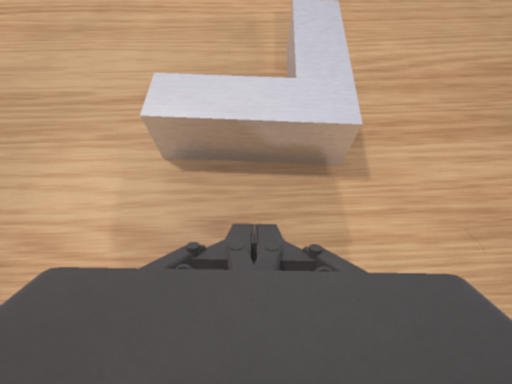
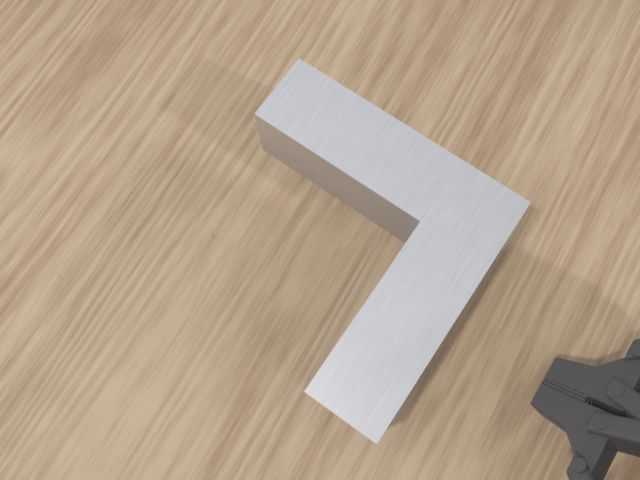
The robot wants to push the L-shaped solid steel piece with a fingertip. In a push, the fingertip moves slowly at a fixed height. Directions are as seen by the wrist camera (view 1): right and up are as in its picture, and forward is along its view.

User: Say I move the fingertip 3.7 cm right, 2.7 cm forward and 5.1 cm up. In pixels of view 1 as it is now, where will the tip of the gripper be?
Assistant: [322, 134]

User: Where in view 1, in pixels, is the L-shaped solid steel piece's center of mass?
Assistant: [280, 93]

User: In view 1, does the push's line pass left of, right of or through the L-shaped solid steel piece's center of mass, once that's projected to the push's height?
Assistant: Right of it

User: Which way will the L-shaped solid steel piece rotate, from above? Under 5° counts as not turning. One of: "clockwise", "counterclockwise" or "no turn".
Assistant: counterclockwise
